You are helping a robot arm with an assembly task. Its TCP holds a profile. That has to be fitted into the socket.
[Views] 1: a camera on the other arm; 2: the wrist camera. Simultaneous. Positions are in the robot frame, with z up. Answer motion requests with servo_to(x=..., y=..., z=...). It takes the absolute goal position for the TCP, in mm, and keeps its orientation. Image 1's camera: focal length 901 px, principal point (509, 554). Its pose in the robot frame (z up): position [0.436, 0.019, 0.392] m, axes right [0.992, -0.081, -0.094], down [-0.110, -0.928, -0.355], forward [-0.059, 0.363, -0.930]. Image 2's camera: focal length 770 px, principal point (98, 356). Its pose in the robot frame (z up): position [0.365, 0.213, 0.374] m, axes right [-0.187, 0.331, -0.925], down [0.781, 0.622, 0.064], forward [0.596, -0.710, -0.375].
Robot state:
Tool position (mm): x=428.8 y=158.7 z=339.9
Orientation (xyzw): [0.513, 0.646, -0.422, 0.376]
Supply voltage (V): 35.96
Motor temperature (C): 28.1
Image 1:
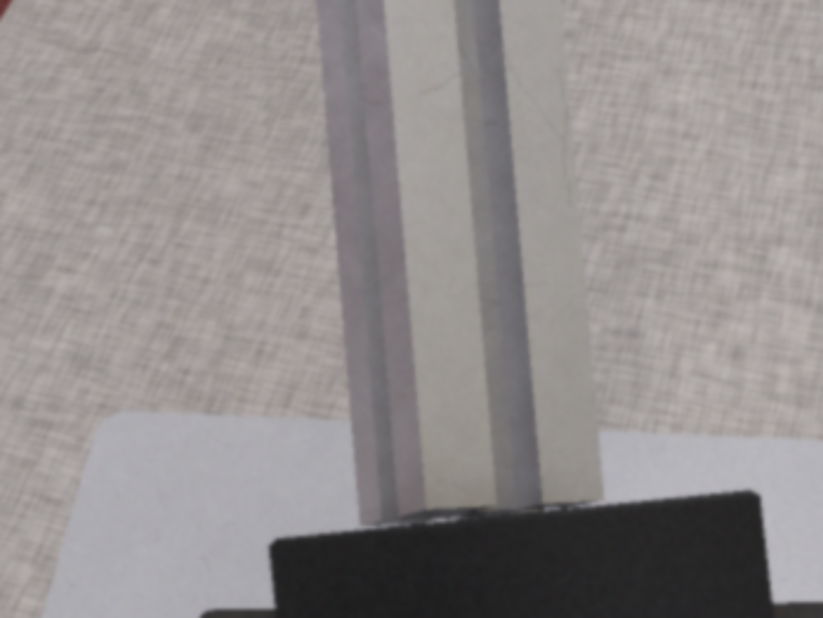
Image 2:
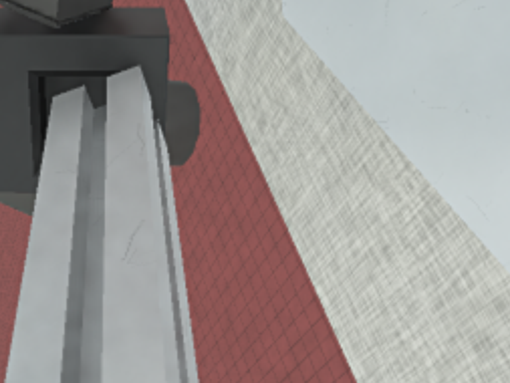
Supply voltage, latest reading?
35.96 V

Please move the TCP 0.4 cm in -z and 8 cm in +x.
servo_to(x=508.8, y=158.7, z=335.9)
